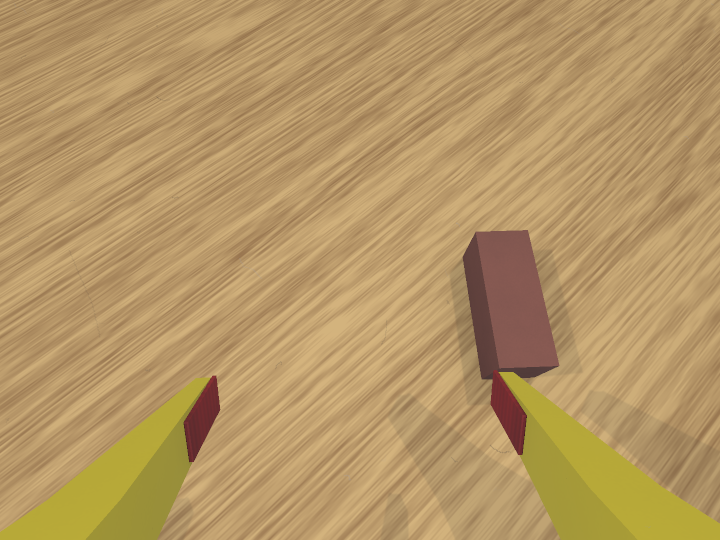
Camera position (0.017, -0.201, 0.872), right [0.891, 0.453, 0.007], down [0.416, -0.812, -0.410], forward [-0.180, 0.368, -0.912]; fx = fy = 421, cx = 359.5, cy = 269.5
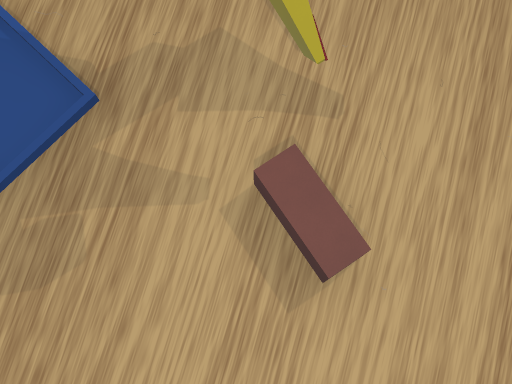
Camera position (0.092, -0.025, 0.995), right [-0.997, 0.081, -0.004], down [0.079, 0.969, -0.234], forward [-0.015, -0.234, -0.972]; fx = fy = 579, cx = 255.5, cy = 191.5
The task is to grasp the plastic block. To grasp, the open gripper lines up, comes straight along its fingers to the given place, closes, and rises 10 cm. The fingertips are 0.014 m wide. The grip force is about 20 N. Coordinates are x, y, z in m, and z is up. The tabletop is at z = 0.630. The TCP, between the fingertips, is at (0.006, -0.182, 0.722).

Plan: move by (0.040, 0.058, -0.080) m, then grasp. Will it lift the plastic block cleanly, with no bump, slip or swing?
Yes

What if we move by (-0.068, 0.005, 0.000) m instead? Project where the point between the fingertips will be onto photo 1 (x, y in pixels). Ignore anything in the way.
(202, 294)

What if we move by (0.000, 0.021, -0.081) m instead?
(373, 377)

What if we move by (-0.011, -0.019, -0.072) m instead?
(319, 437)

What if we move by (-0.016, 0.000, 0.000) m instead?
(315, 368)
